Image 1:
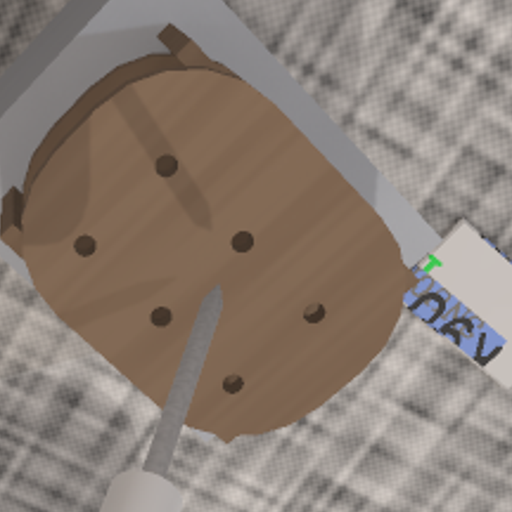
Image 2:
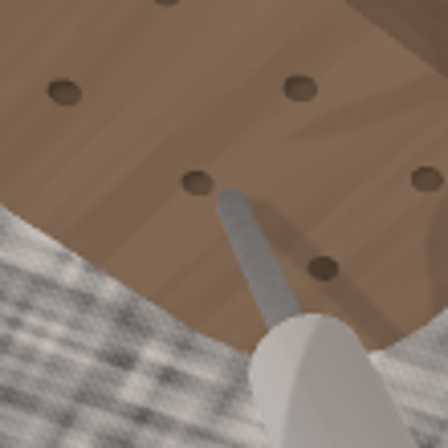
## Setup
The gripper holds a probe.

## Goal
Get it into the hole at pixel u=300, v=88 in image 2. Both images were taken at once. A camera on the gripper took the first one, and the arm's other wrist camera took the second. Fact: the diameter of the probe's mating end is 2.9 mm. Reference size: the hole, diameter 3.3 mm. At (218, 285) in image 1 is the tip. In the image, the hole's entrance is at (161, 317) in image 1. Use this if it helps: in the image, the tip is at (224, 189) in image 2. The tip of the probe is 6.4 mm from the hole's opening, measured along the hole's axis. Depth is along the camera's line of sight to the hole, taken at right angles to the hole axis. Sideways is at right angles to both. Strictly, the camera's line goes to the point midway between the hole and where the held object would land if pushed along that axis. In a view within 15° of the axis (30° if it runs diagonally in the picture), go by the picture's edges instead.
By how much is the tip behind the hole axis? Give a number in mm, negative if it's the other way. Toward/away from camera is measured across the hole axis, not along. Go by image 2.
+8.9

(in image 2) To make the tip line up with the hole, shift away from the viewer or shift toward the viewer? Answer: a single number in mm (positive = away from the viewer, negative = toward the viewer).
-8.9

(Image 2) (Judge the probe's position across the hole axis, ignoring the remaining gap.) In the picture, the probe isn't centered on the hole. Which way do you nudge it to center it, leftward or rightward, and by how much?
Rightward, 4.8 mm

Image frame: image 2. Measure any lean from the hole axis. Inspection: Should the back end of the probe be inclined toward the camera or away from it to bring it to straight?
The back end should be inclined 24° away from the camera.
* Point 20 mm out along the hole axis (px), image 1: (179, 370)
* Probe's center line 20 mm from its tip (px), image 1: (187, 377)
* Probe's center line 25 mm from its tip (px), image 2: (269, 287)
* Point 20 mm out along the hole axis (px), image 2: (270, 225)
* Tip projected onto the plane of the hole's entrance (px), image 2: (235, 148)
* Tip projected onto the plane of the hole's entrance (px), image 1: (211, 271)
